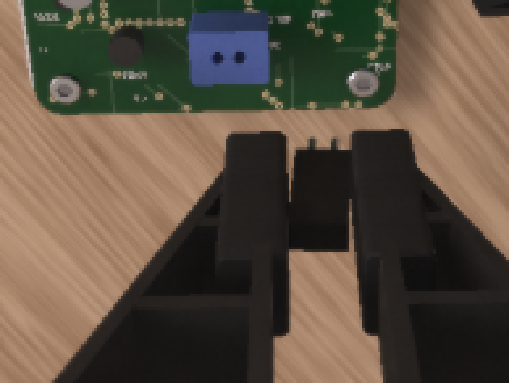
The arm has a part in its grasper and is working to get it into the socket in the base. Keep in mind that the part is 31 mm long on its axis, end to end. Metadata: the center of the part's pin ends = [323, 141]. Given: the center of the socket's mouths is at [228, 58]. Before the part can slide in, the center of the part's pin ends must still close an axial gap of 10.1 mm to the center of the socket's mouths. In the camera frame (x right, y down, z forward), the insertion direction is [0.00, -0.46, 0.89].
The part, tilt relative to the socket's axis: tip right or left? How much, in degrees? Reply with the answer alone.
right, 3°

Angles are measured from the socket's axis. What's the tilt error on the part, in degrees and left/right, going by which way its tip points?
3° right

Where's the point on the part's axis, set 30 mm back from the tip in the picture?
[318, 235]

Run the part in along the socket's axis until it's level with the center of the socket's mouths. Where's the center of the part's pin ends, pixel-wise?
[321, 111]

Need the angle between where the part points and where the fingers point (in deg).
6°

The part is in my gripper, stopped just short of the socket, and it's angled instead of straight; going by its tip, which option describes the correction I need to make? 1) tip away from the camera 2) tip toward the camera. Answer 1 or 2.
2

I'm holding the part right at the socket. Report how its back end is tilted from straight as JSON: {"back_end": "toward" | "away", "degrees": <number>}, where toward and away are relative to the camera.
{"back_end": "toward", "degrees": 5}

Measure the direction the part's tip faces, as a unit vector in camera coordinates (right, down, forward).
[0.06, -0.39, 0.92]

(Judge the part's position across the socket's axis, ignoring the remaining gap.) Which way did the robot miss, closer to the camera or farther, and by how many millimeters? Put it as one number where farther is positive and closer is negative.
+9.3 mm
